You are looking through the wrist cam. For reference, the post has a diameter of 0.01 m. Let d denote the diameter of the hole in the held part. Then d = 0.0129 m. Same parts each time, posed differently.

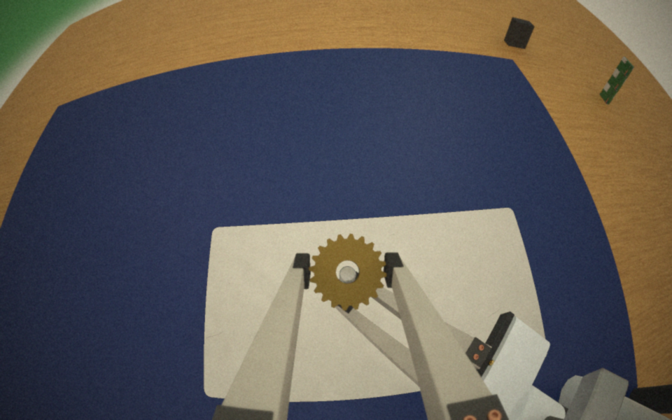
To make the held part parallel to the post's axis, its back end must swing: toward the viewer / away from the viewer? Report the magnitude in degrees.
18° away

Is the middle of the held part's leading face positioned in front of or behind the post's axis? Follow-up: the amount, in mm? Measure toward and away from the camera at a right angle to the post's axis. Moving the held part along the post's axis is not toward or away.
1.9 mm in front

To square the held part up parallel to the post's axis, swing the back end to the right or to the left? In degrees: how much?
3° left
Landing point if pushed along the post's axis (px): x=346, y=276
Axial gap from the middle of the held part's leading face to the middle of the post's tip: 9.4 mm

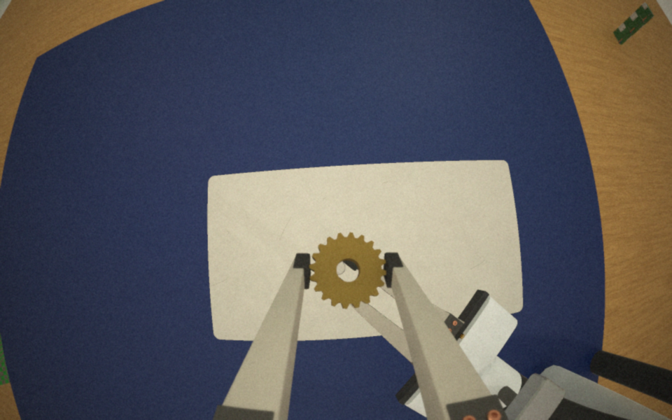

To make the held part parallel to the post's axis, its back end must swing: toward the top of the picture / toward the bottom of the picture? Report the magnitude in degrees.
8° down

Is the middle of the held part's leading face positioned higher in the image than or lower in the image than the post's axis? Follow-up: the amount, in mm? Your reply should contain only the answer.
1.7 mm lower

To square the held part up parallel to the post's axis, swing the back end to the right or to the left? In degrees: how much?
3° left
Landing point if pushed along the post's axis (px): x=345, y=270

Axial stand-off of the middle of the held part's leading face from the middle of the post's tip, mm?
Can't tell exactly when looking along the axis: probably 16 to 37 mm. A look from the side would help.

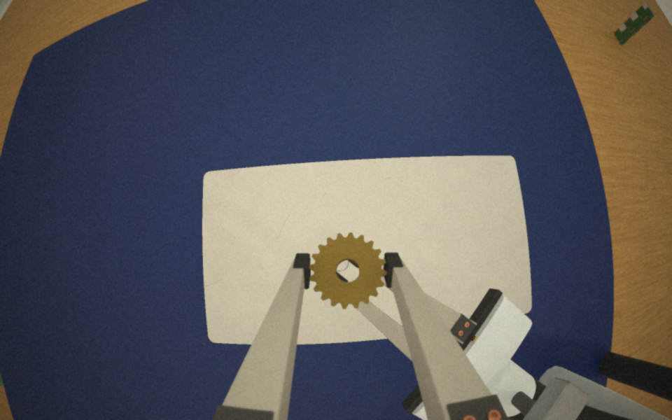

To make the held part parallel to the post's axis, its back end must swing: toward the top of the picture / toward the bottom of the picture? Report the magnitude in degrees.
6° down

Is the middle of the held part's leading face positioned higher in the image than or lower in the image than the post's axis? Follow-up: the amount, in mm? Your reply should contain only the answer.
4.9 mm lower

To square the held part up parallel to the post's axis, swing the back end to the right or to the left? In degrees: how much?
3° right
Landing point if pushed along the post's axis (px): x=347, y=271

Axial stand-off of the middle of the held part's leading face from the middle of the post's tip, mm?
Can't tell exactly when looking along the axis: probably 0 to 15 mm. A look from the side would help.

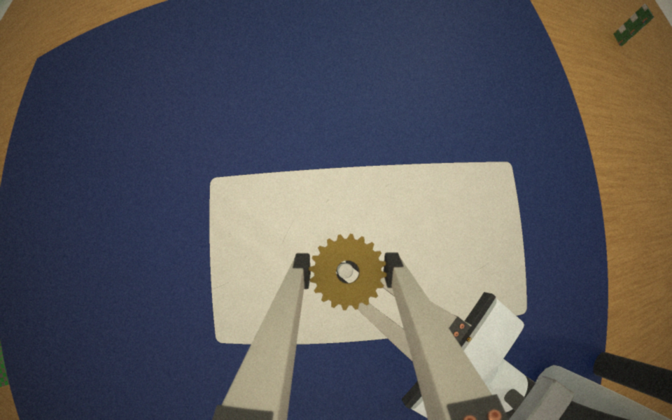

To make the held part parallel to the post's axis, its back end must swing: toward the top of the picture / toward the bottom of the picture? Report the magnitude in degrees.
0°

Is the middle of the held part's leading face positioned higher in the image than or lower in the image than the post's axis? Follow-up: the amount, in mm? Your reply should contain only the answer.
0.0 mm

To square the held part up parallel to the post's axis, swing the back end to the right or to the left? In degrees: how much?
0°
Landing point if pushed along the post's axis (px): x=345, y=270

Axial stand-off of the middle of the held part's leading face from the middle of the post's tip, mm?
Can't tell exactly when looking along the axis: probably 12 to 32 mm. A look from the side would help.

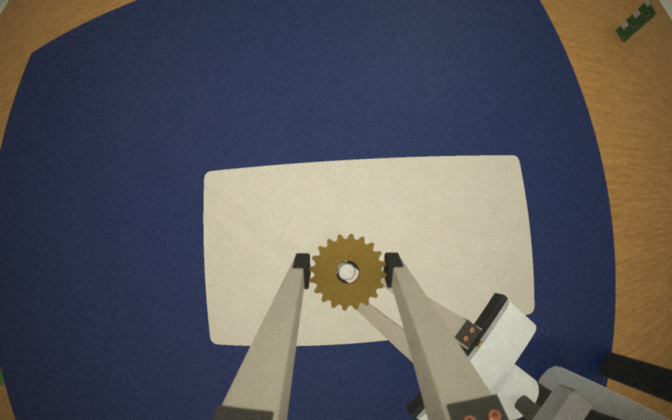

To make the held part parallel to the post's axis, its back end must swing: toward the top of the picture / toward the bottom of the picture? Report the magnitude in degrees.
0°

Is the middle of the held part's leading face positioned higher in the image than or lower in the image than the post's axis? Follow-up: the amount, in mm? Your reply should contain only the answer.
0.1 mm higher

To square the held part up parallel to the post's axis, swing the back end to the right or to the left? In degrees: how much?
0°
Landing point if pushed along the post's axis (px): x=346, y=271

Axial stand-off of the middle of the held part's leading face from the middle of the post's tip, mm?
Can't tell exactly when looking along the axis: probably 0 to 11 mm. A look from the side would help.

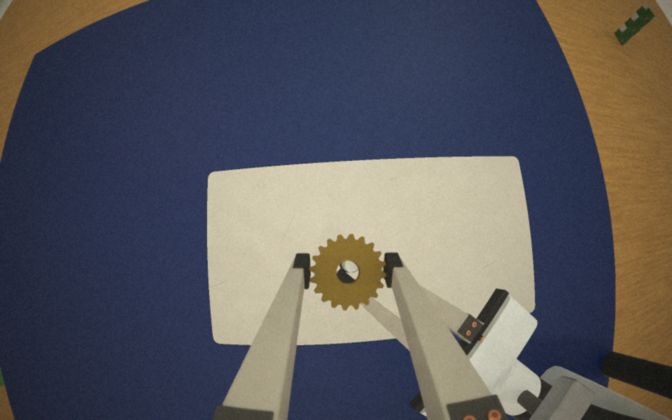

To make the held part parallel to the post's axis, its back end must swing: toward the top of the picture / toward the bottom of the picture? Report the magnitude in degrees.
1° up

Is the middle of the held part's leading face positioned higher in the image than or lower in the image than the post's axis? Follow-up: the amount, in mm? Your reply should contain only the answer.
4.2 mm lower

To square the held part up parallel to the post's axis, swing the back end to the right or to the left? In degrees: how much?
3° left
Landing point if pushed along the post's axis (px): x=346, y=271

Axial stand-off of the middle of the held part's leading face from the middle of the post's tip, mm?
Can't tell exactly when looking along the axis: probably 0 to 15 mm. A look from the side would help.

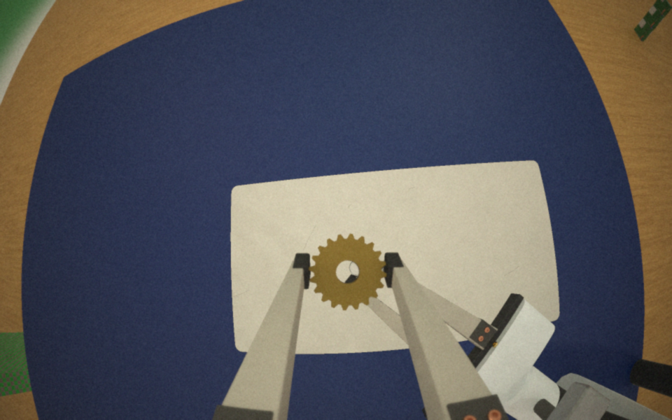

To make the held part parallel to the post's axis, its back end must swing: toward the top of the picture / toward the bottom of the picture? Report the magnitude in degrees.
3° up

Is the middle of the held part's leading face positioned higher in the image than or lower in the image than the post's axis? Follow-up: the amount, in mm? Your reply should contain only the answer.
3.0 mm lower

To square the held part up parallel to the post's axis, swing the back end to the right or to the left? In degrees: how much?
6° left
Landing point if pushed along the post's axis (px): x=348, y=272

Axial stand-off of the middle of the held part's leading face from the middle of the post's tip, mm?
Can't tell exactly when looking along the axis: probably 1 to 20 mm. A look from the side would help.

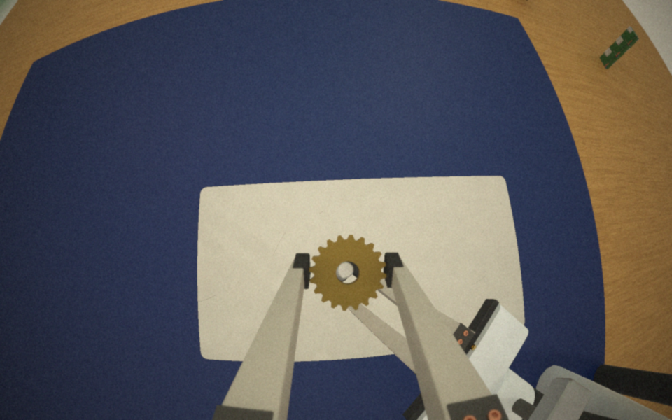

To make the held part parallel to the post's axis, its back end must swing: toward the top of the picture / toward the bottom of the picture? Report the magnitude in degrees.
9° up

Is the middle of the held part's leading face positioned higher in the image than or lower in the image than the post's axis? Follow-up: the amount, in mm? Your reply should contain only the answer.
2.1 mm lower

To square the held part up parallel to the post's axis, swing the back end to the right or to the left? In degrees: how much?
3° right
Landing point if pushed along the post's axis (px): x=345, y=273

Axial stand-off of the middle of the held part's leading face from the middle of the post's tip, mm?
Can't tell exactly when looking along the axis: probably 0 to 19 mm. A look from the side would help.
